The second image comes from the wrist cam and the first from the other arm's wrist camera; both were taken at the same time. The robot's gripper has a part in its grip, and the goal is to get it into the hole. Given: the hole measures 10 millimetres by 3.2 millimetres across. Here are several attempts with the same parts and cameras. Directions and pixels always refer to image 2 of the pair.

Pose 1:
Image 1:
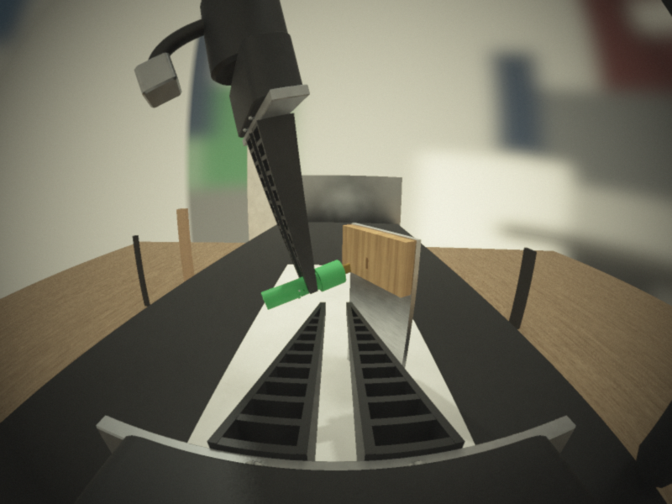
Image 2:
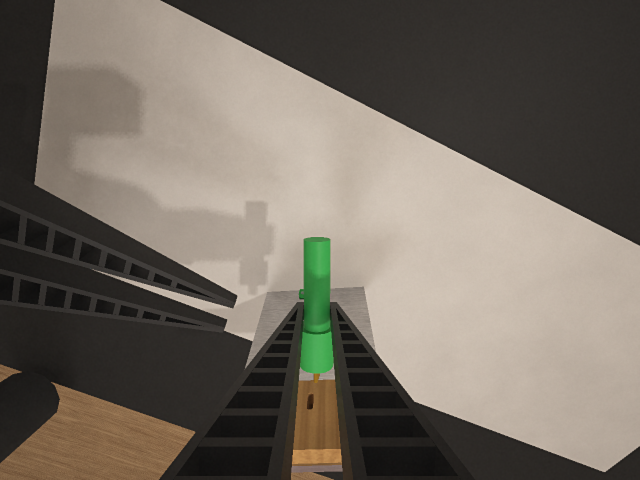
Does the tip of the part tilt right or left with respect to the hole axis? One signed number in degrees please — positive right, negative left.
-6
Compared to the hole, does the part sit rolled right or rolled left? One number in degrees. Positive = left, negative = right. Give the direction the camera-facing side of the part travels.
9
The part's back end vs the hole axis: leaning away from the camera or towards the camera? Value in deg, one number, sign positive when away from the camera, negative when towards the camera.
14
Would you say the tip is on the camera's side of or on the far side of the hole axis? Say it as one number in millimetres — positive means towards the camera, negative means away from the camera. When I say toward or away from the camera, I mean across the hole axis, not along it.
-2.0
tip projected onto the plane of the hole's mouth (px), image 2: (318, 396)

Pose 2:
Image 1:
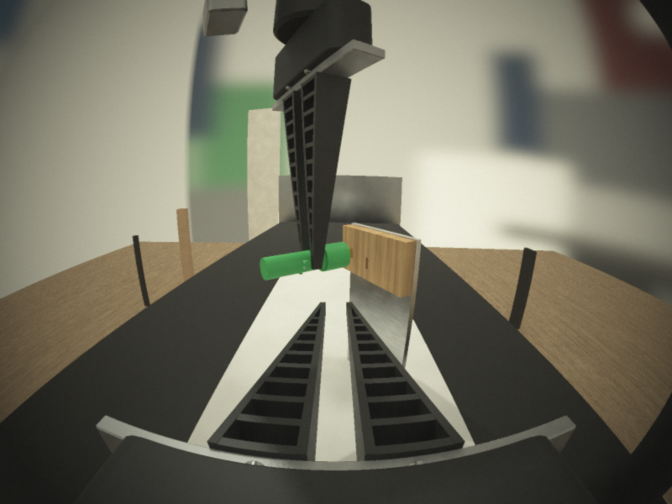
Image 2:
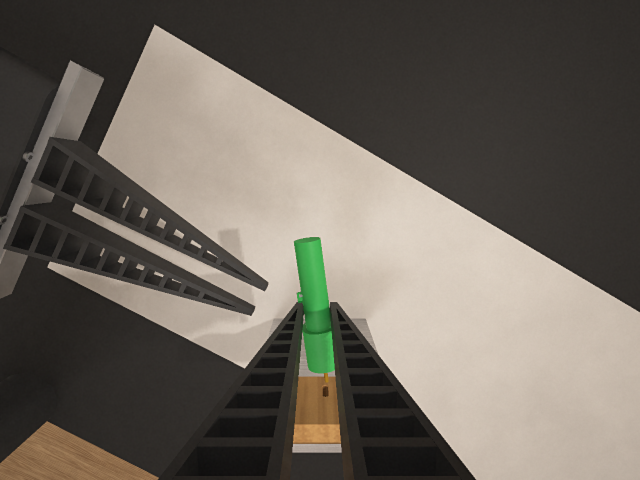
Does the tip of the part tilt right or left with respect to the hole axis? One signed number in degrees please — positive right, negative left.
8
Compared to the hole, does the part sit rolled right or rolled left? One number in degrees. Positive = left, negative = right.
-3
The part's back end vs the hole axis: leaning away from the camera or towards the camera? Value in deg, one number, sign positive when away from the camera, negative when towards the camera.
0
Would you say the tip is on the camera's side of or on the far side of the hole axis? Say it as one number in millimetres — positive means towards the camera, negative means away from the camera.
10.8
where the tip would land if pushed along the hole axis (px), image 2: (326, 403)

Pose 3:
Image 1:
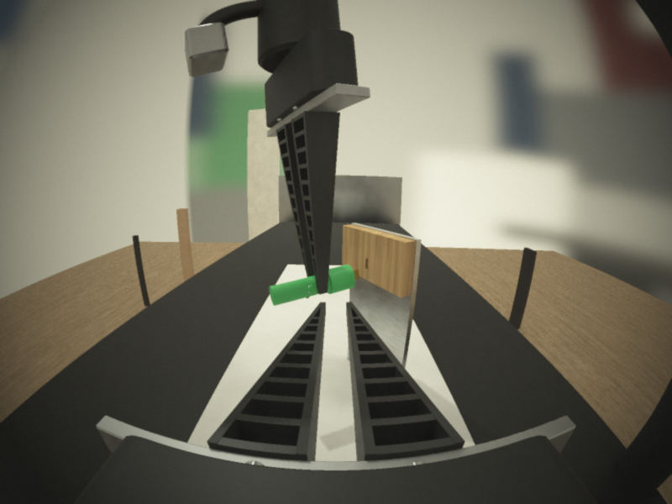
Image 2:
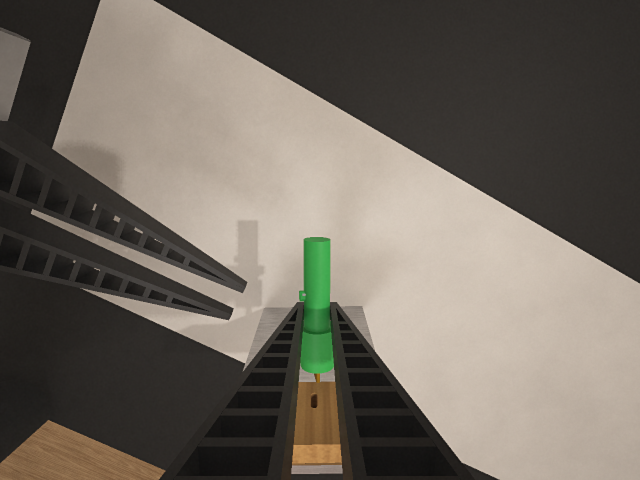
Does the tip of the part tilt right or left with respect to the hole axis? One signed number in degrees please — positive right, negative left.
-1
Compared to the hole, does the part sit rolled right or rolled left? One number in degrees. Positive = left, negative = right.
-10
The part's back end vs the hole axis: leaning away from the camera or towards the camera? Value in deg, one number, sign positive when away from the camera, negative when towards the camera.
5
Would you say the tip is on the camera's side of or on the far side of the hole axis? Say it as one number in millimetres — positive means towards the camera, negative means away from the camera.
-8.0
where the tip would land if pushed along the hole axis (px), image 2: (317, 389)

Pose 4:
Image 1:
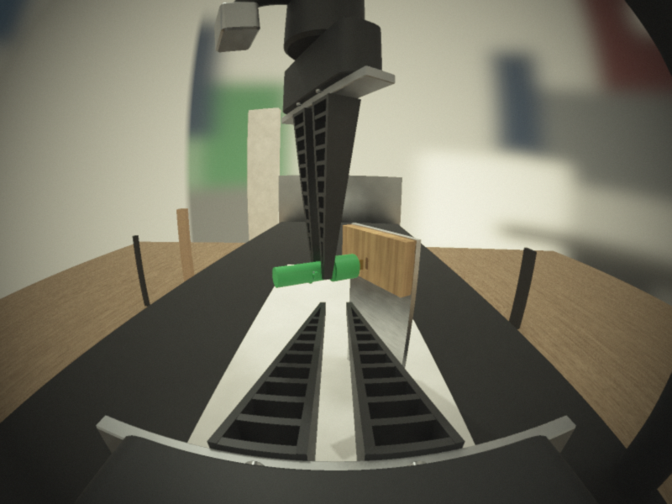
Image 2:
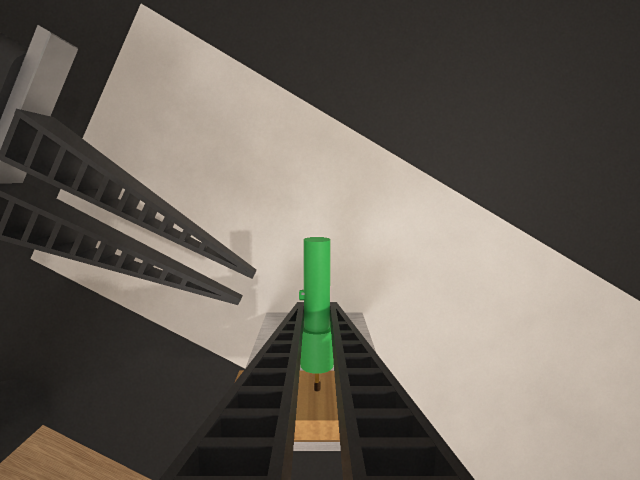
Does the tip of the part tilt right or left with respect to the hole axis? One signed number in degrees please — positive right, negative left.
0
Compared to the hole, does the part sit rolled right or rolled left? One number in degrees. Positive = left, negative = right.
0
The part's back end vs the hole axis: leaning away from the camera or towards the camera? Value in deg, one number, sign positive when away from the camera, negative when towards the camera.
0
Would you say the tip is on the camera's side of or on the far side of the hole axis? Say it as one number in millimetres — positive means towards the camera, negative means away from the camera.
0.0
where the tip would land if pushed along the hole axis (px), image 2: (316, 385)

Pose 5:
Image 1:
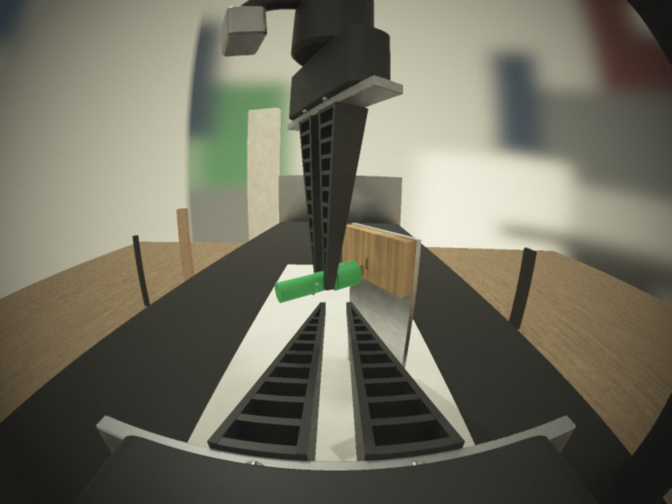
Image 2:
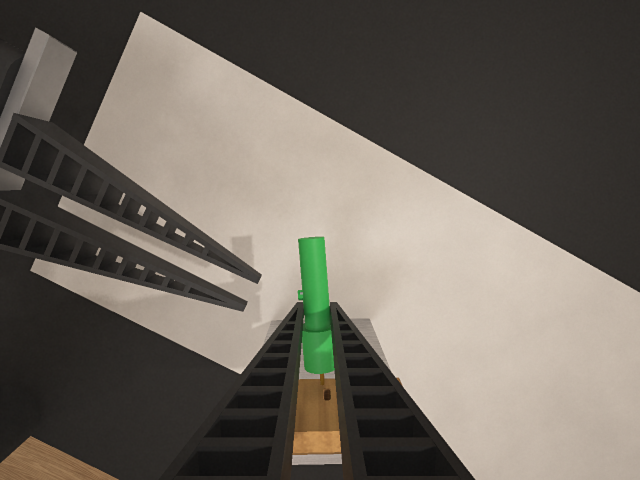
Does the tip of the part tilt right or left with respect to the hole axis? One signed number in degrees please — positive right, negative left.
3
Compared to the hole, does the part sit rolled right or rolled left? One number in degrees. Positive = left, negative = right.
0
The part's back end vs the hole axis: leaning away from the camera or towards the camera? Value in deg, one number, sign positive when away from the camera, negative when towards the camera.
4
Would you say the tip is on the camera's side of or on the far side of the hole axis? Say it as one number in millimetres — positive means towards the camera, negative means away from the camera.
-4.0
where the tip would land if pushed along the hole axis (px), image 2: (322, 389)
